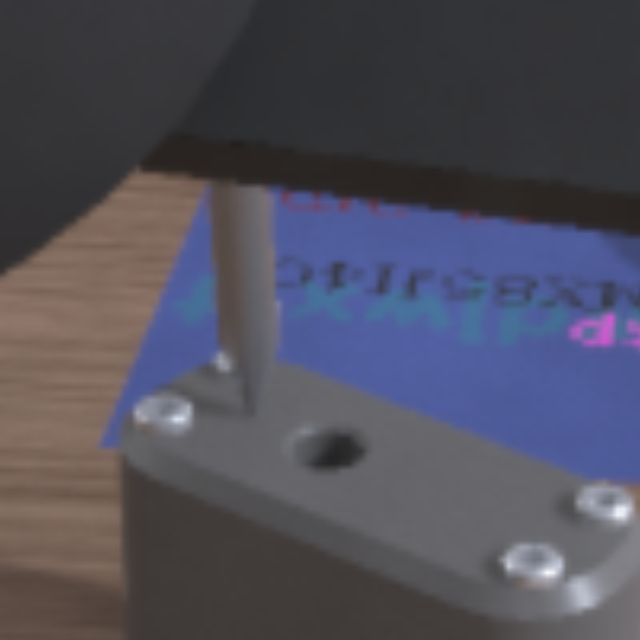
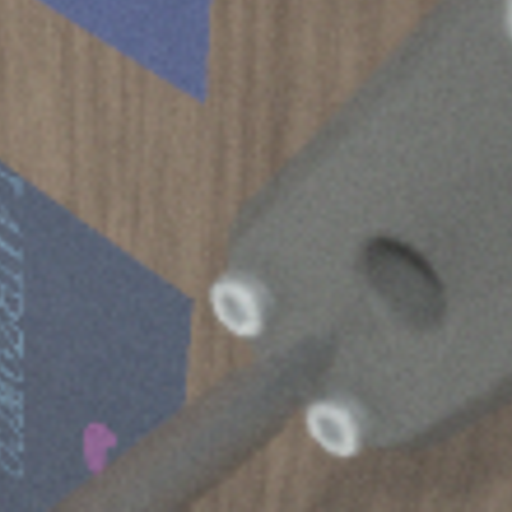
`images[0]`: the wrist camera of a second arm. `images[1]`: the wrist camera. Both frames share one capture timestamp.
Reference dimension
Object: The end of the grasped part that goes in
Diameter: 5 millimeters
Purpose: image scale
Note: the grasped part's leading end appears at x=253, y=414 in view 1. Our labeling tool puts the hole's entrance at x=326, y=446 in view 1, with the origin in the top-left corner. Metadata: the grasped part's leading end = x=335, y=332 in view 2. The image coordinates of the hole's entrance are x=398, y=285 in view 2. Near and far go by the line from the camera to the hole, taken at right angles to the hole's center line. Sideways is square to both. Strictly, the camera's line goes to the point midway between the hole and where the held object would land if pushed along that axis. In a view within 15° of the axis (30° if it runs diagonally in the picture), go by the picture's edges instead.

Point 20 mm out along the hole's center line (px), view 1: x=327, y=237
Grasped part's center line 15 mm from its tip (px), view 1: x=243, y=262
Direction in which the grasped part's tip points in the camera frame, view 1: [-0.03, 0.88, 0.47]
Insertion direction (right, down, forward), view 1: [-0.08, 0.89, 0.44]
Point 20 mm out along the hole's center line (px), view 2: x=146, y=476
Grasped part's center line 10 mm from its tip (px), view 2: x=224, y=426
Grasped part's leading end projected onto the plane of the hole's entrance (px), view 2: x=337, y=331
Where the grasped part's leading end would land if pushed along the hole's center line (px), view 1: x=253, y=416

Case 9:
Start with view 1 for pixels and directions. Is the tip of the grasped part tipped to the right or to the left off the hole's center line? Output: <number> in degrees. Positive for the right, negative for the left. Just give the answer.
2.7

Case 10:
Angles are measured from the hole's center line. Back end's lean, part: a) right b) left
b

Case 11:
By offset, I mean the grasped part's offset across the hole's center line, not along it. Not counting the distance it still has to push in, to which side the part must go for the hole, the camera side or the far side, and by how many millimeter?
To the camera side, 4.9 mm.

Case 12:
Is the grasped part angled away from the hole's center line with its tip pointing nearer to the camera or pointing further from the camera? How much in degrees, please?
1.3° further

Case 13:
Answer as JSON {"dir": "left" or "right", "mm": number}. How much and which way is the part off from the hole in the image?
{"dir": "left", "mm": 6.1}

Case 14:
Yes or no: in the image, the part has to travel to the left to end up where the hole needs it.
No

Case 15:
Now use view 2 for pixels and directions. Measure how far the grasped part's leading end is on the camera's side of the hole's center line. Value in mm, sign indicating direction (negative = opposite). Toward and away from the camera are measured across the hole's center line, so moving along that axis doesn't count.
-7.8
